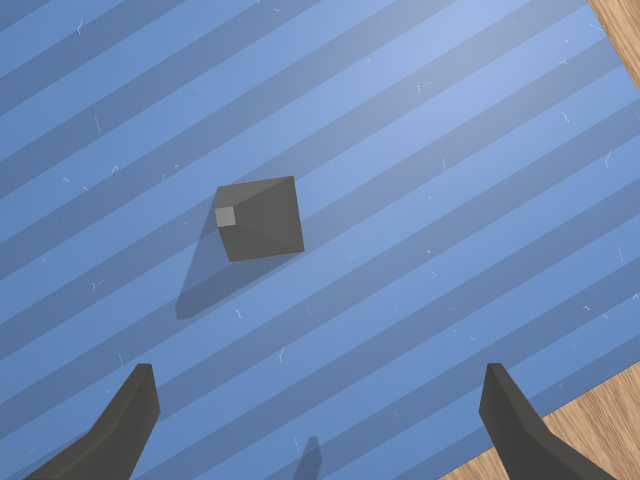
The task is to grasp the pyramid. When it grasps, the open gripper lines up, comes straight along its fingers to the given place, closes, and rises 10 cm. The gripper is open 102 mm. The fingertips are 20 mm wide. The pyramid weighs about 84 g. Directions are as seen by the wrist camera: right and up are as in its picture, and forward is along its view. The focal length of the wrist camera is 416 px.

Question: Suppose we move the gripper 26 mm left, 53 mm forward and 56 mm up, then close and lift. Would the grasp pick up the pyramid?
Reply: Yes.

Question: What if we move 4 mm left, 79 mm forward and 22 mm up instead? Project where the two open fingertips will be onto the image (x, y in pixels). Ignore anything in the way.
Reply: (210, 289) and (413, 289)

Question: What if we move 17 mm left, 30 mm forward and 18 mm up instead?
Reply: (141, 313) and (406, 313)
